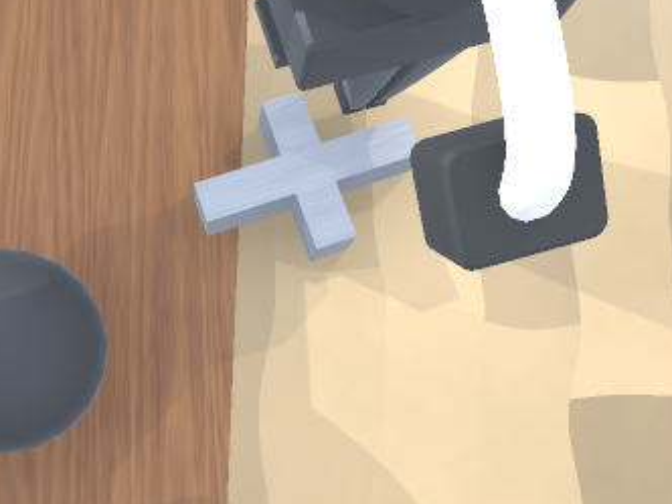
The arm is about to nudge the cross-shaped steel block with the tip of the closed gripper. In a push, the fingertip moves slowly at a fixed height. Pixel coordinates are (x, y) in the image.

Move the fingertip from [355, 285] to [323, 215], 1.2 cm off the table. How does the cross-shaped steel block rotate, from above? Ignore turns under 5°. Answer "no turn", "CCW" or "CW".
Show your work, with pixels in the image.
In the image, it goes mostly up.
The center of mass is at [305, 177].
The push's line passes through the center of mass.
Pushing up, through the center of mass, slides it with almost no turn.
Answer: no turn
